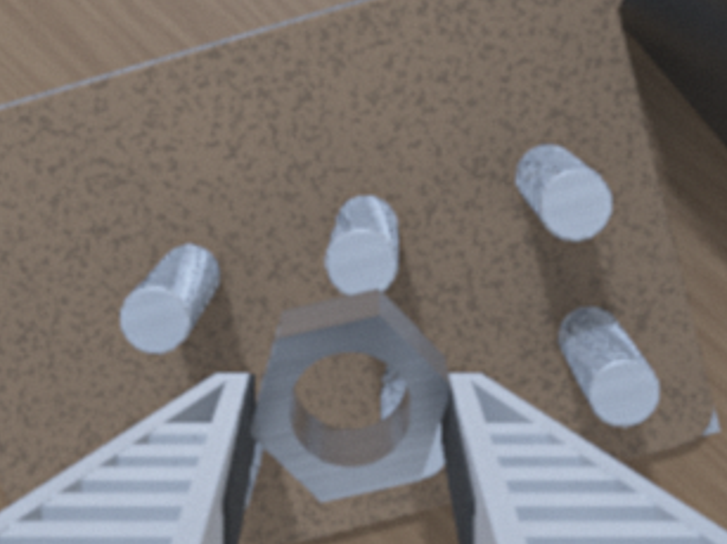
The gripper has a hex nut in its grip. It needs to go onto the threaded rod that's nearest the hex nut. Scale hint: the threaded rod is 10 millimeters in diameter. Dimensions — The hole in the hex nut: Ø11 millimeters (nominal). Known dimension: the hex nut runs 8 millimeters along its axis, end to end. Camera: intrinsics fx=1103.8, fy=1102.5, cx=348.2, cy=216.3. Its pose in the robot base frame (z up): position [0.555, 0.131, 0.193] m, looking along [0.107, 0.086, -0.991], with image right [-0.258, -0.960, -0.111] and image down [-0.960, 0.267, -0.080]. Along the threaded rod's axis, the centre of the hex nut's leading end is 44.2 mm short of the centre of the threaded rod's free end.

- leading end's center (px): x=350, y=375
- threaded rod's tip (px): x=361, y=264
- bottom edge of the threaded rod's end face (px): x=361, y=298
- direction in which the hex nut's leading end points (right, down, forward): [0.00, -0.22, 0.98]
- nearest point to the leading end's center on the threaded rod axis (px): x=349, y=366
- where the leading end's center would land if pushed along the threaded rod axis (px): x=362, y=270

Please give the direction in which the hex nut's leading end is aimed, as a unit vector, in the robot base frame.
[0.32, 0.02, -0.95]

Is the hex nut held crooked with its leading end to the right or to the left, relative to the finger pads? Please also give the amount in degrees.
0 degrees

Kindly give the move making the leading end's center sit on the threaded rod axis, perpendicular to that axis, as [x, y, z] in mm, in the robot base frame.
[0.9, -0.2, 0.2]

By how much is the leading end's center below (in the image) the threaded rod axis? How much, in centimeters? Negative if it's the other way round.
+0.09

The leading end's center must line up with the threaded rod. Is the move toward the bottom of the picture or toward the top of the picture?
up

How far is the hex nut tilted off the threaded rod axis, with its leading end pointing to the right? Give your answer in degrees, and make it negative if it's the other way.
-2
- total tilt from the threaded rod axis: 3 degrees
